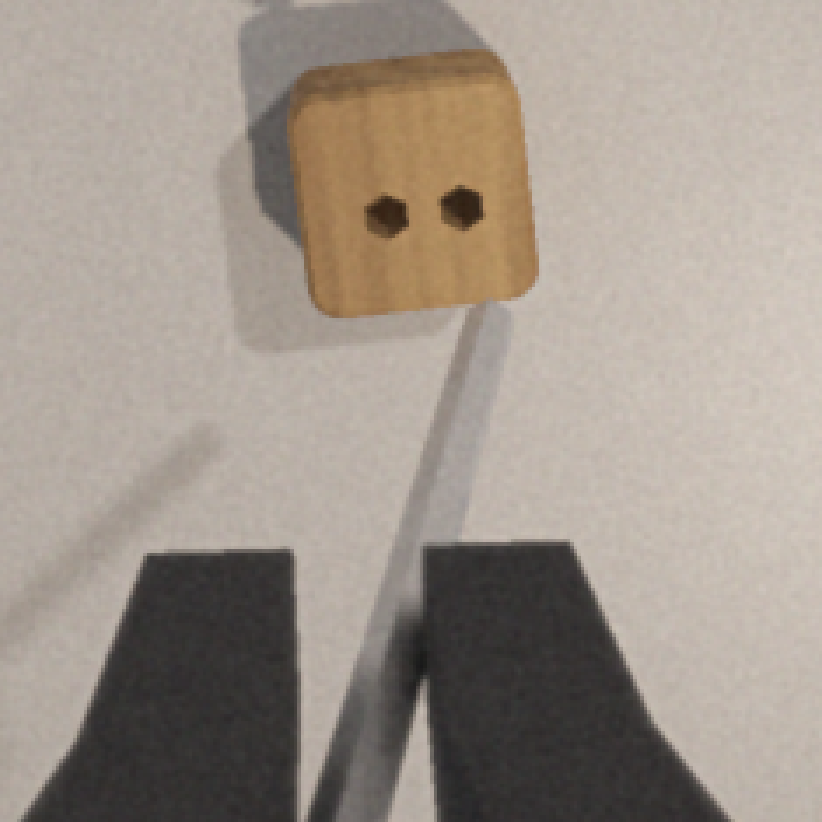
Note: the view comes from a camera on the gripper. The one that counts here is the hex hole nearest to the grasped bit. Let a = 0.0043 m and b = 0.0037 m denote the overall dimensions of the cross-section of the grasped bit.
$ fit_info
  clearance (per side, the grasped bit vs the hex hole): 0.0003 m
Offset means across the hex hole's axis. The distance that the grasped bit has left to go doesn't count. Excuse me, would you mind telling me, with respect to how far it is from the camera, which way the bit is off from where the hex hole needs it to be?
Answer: Too far from the camera

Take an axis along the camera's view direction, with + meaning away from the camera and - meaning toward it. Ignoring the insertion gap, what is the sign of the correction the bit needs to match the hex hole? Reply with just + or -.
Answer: -

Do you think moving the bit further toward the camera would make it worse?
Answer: No

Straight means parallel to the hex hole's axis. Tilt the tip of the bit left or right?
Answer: Left

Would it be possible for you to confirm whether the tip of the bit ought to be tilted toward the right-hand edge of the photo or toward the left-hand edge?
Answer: It ought to be tilted toward the left-hand edge.

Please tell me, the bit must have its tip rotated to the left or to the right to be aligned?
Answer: To the left.

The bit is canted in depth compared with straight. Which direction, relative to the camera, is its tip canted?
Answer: Toward the camera
